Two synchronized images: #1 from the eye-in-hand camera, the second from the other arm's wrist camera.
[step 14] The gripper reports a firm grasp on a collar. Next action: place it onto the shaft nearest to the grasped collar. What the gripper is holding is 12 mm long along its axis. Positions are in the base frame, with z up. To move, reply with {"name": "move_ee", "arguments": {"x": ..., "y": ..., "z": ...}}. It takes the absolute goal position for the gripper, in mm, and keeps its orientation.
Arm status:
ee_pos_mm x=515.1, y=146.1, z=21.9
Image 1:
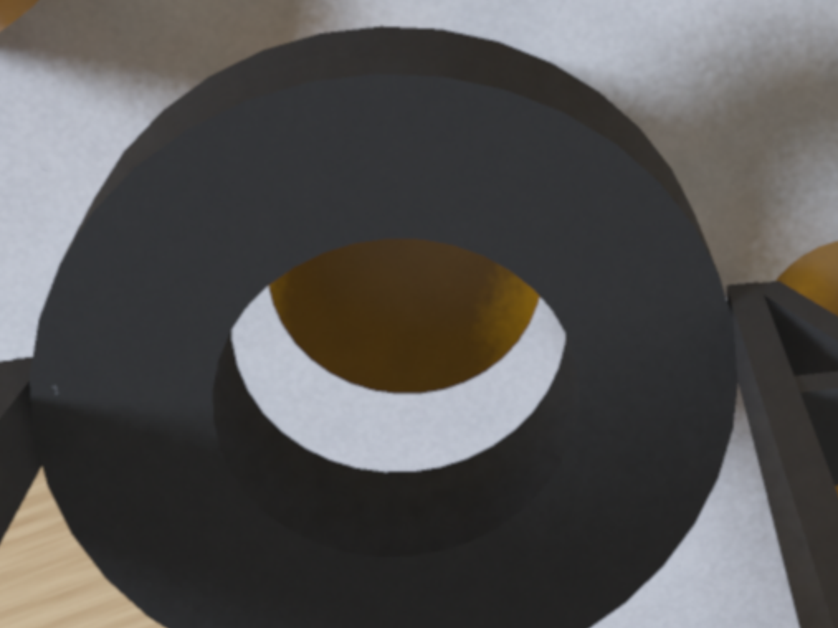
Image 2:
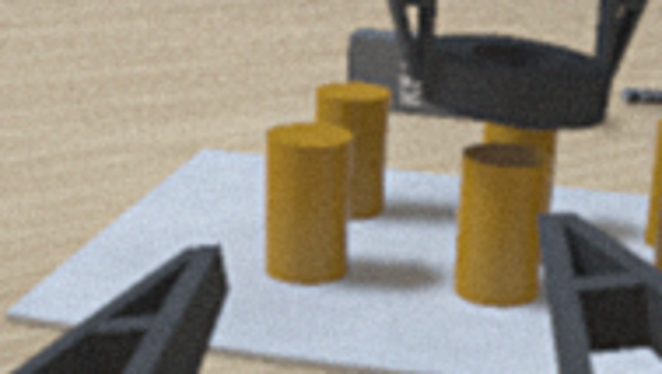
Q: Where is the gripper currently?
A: x=515.1, y=146.1, z=21.9
